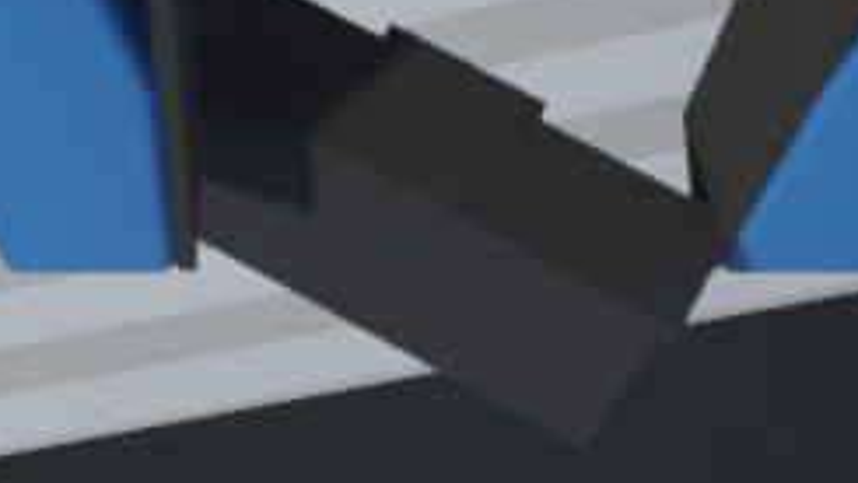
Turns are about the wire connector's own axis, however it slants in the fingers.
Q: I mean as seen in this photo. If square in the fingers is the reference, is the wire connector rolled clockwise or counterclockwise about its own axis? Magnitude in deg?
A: Clockwise, 30°
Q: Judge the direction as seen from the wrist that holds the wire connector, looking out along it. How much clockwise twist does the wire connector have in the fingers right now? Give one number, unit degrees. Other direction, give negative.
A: 30
